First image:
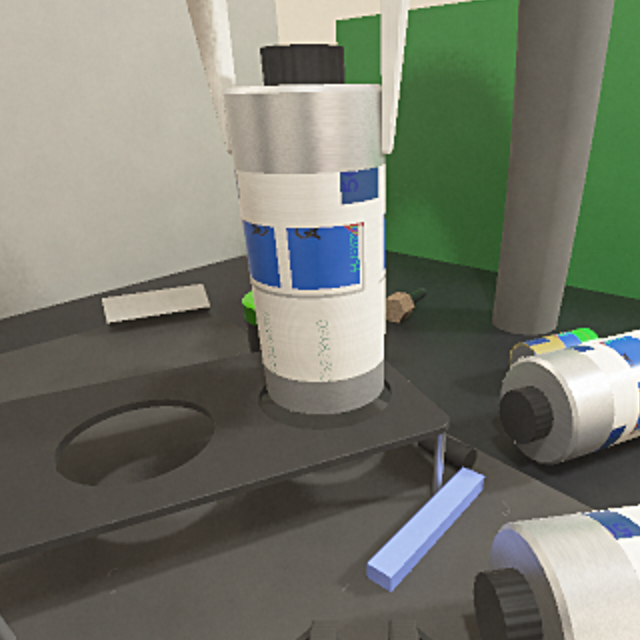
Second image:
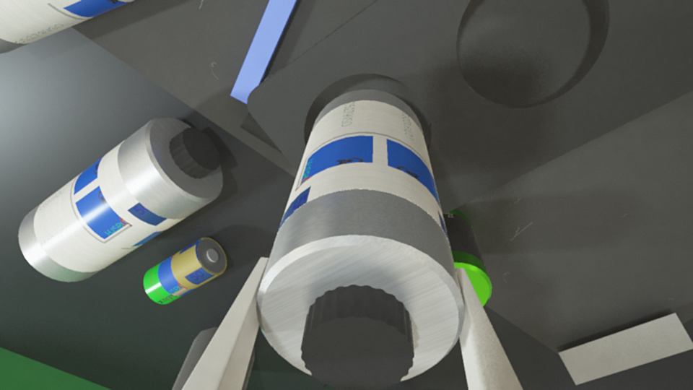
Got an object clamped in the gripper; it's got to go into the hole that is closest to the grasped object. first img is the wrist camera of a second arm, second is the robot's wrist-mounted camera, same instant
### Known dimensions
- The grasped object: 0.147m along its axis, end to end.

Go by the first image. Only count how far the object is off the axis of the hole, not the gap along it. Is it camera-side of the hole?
No.

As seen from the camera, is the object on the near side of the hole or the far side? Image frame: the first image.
far
